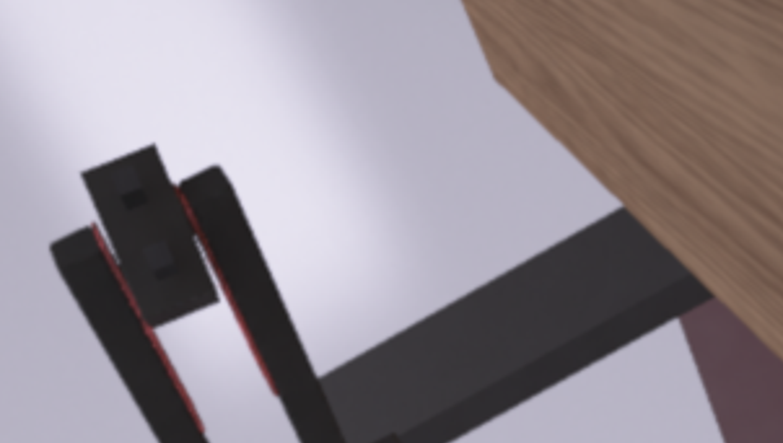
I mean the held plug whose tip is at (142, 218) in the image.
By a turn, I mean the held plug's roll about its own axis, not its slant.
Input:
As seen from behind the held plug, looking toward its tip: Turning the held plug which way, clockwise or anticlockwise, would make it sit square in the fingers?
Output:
Clockwise
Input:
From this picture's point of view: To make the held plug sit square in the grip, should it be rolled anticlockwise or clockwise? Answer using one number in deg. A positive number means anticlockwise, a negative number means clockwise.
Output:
+4
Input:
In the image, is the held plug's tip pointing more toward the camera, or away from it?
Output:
Toward
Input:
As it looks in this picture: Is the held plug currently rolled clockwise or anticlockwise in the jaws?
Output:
Clockwise
